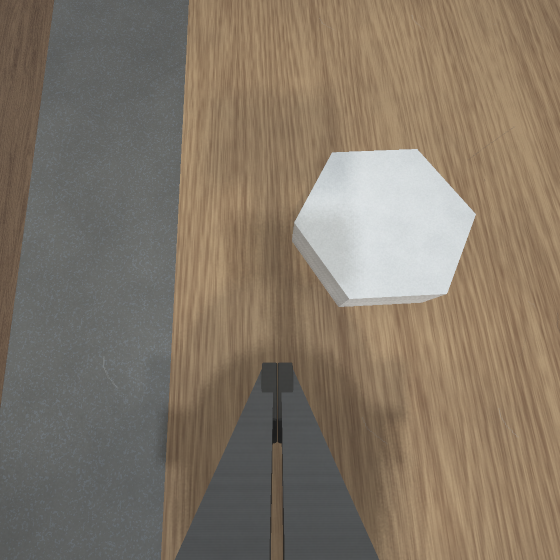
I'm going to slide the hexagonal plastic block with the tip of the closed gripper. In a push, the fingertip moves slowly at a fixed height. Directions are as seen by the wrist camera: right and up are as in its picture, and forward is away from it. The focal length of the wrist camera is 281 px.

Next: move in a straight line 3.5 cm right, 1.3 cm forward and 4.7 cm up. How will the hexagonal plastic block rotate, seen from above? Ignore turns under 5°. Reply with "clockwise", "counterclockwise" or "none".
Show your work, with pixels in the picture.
The push goes from [277, 372] to [349, 266].
In the picture, it goes mostly up.
The center of mass is at [377, 228].
The push's line passes through the center of mass.
Pushing up, through the center of mass, slides it with almost no turn.
Answer: none
